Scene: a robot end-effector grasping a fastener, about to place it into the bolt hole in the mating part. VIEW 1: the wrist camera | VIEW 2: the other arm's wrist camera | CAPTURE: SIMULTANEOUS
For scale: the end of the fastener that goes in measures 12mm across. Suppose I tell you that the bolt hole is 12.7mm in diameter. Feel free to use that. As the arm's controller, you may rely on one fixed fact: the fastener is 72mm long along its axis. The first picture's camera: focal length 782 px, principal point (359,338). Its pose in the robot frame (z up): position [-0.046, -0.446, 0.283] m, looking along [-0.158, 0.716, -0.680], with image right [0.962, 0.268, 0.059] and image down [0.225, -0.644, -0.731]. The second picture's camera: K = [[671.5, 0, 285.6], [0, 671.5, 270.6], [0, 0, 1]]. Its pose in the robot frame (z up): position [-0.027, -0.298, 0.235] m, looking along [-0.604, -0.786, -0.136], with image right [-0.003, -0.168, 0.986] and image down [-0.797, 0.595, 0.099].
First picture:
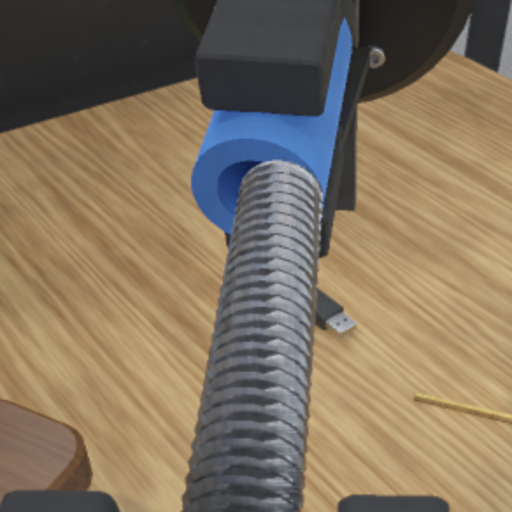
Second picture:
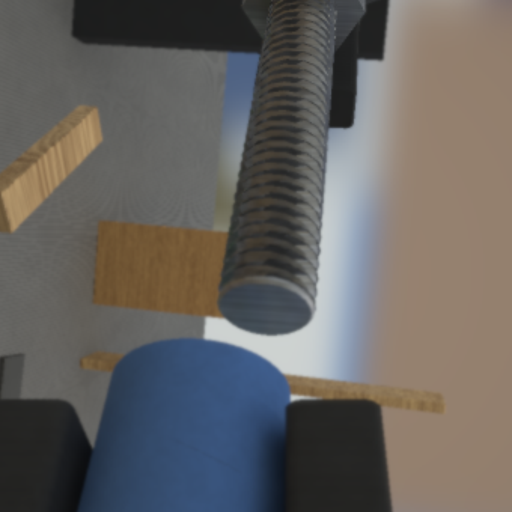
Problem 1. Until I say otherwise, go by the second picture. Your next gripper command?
Tilt the fastener's tail end 2° left and 5° away from the camera, pivoting on its tip. Move the fastener 6.4 mm left and 6.2 mm away from the camera. Then guide it straight in.
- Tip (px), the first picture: (281,193)
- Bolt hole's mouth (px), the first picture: (257,194)
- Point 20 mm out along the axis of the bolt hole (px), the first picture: (232,287)
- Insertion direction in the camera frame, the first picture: [0.09, -0.76, 0.64]
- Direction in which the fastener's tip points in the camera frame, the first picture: [0.01, -0.74, 0.68]
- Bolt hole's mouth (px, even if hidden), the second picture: (201,391)
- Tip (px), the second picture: (265,310)
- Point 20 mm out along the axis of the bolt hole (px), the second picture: (219,264)
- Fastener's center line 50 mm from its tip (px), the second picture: (297,55)
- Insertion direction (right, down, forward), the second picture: [-0.04, 0.74, -0.67]
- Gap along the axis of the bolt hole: 7.8 mm
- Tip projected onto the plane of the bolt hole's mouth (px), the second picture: (261,366)
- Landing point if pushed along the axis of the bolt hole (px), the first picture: (289,159)

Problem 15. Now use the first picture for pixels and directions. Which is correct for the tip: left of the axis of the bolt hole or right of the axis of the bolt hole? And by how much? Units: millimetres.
Right, 3.3 mm

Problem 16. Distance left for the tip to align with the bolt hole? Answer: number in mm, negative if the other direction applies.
3.3
